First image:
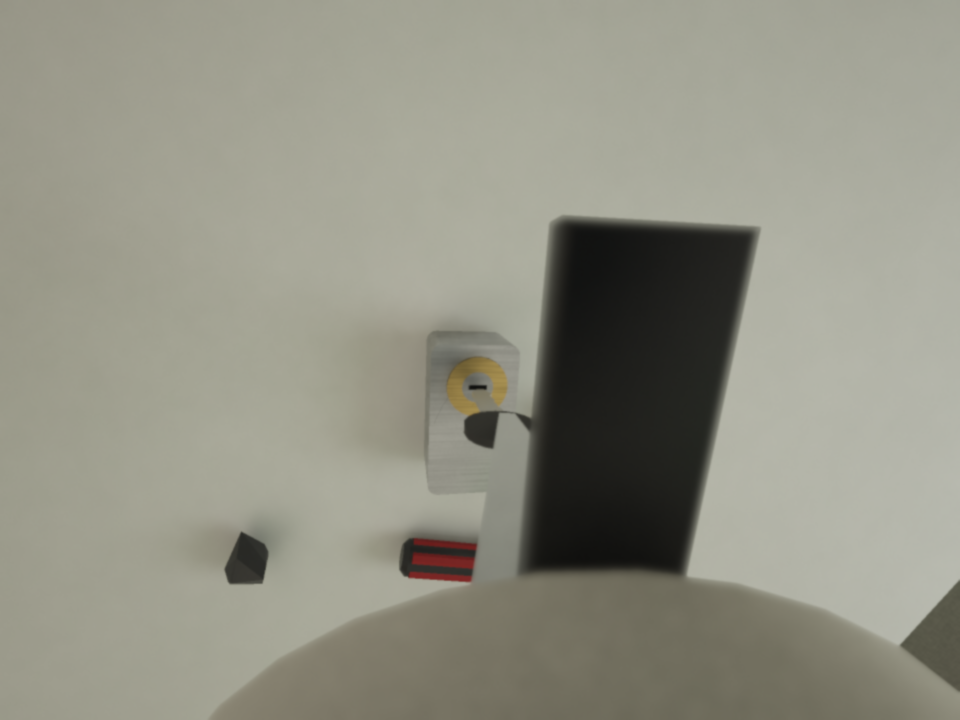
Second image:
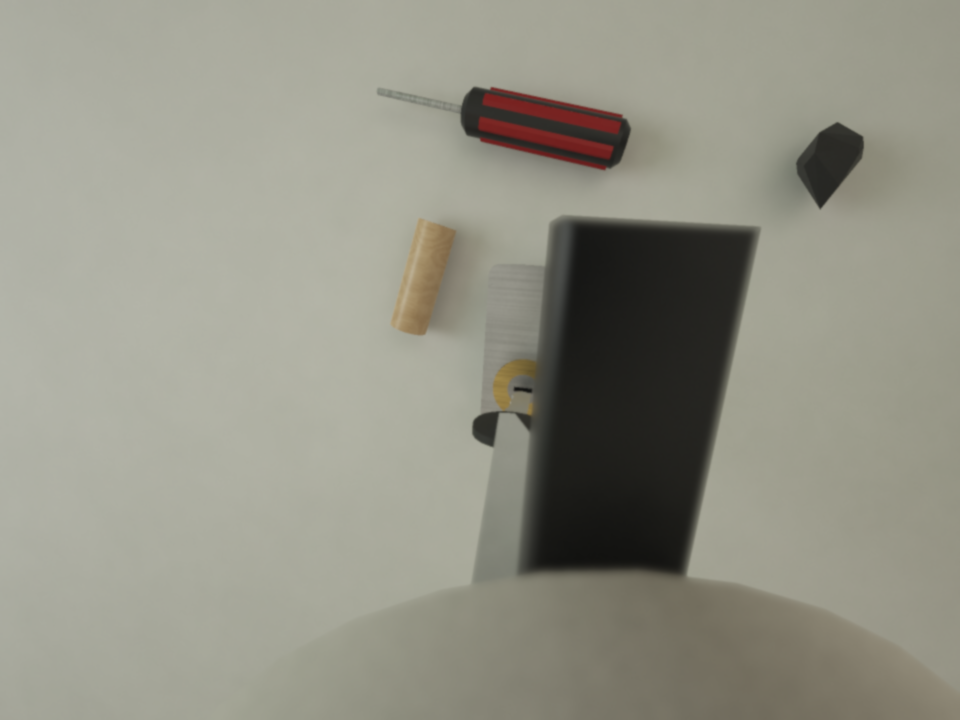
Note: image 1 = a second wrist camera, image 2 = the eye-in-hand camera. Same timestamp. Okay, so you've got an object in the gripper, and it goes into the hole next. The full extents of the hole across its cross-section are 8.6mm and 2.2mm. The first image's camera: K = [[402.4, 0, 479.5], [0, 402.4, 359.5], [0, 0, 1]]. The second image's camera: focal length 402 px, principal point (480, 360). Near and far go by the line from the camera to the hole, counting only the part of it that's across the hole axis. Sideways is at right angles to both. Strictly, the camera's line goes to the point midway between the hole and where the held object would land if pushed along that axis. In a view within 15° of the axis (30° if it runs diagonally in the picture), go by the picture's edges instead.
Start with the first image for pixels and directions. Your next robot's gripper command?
It's lined up and straight, so slide it straight in.
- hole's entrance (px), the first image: (477, 387)
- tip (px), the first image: (480, 391)
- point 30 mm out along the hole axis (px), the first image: (491, 411)
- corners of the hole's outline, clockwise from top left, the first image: (468, 385), (487, 385), (486, 389), (468, 389)
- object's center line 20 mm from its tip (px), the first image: (489, 407)
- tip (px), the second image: (521, 393)
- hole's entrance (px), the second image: (523, 389)
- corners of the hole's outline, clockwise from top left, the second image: (513, 386), (532, 388), (532, 393), (513, 391)
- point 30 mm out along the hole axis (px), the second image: (515, 413)
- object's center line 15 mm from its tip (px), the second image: (518, 405)
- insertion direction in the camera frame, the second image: [0.20, -0.23, 0.95]
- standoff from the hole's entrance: 5.7 mm
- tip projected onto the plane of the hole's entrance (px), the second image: (522, 389)
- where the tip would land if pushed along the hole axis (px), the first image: (477, 387)
